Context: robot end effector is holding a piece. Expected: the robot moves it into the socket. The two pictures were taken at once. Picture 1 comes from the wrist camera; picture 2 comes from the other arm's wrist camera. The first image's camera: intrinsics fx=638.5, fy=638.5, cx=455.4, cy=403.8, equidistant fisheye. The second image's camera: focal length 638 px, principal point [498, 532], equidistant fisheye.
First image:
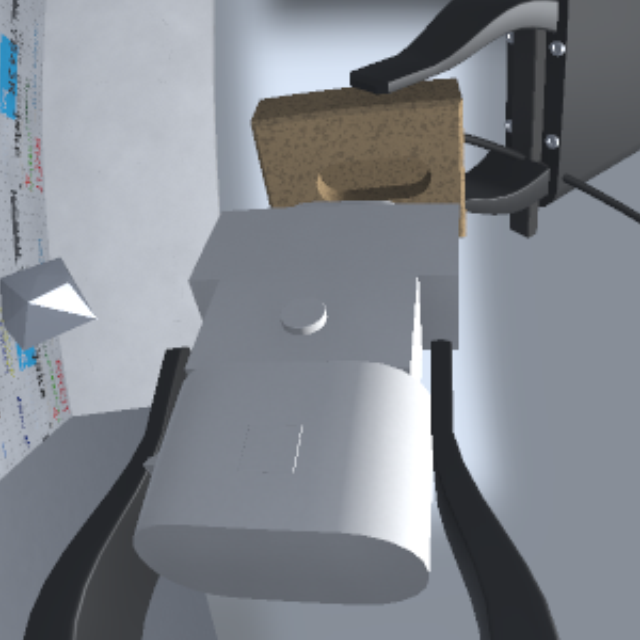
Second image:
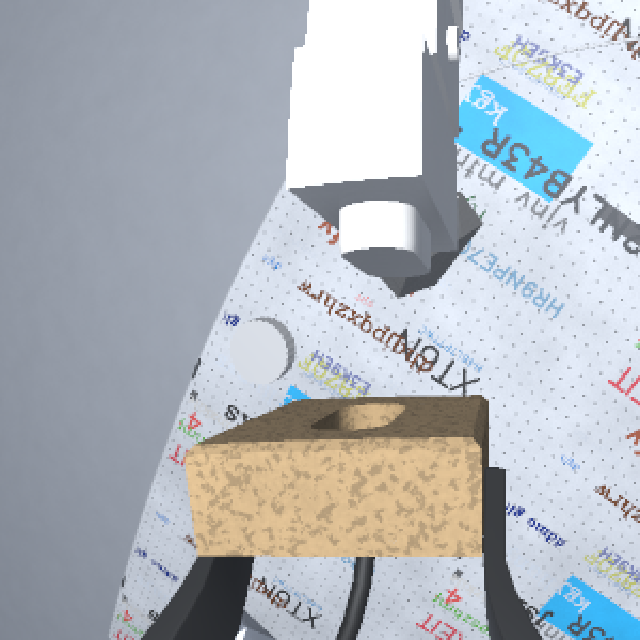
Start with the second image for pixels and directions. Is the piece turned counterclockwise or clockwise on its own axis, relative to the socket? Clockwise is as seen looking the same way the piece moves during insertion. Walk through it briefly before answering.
Across its leading end, its midline runs from [355, 266] to [422, 262]
Matched to the socket, that would run from [354, 266] to [422, 262]
So it's rolled about 2° clockwise
Answer: Clockwise
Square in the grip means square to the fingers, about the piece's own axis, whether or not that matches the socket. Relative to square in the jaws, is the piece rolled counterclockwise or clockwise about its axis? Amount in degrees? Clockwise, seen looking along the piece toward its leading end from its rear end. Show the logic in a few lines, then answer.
Across its leading end, its midline runs from [355, 266] to [422, 262]
Square in the fingers, that would run from [355, 266] to [422, 262]
So it's rolled about 0°
Answer: 0 degrees
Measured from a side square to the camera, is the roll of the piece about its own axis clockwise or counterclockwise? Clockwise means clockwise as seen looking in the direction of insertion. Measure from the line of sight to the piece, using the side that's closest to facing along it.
Clockwise
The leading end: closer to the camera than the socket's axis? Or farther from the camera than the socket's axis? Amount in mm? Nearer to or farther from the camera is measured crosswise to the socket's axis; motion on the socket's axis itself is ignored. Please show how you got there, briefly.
The second image: leading end at [388, 264], socket at [362, 415]
The first image: leading end at [346, 223], socket at [373, 180]
Let g be the gap along the axis, d the offset away from the second image's camera, and s the offset to the right in the second image
s ≈ 5.0 mm
In the second image it looks 25.5 mm out along the axis: 0.99 g + 0.14 d = 25.5
In the first image it looks -5.9 mm across the axis (right is positive): -0.95 d - 0.31 s = -5.9
Solving: g = 25.1 mm, d = 4.6 mm
Answer: 4.6 mm farther
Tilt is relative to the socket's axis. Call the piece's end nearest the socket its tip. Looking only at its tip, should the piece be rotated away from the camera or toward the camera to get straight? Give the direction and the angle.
Away from the camera, 6°
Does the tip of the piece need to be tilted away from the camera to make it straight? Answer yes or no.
yes
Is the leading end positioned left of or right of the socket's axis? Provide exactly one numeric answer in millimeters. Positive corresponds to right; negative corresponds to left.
+5.0
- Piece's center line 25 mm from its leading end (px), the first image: [328, 297]
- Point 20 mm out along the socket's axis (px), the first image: [373, 222]
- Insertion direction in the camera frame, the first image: [-0.09, -0.76, 0.64]
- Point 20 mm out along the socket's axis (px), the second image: [358, 294]
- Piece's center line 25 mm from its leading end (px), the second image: [390, 130]
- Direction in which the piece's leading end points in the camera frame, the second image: [0.01, 0.97, 0.23]
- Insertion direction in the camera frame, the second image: [0.00, 0.95, 0.32]
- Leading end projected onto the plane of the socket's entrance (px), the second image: [391, 410]
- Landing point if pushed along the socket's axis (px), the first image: [350, 169]
